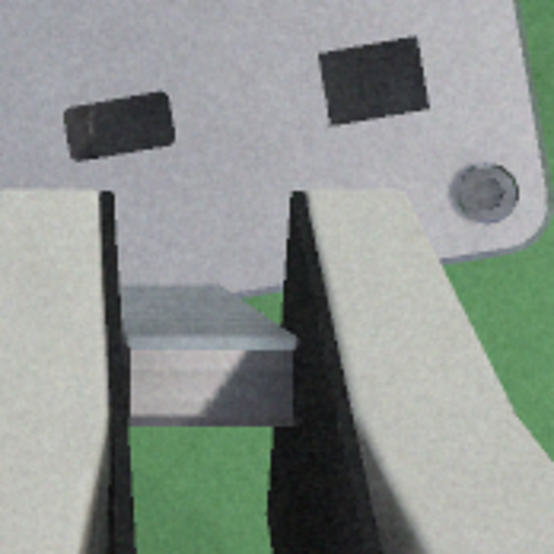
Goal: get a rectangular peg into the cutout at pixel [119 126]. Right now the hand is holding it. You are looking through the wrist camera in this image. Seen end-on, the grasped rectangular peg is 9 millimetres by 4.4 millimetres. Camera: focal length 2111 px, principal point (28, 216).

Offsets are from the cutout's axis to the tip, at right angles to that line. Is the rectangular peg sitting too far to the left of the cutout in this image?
No
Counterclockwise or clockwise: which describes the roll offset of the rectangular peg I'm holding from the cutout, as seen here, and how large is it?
Clockwise, 10°.
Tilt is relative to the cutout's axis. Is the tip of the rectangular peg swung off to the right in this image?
No.
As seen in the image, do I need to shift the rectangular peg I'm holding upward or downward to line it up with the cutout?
upward
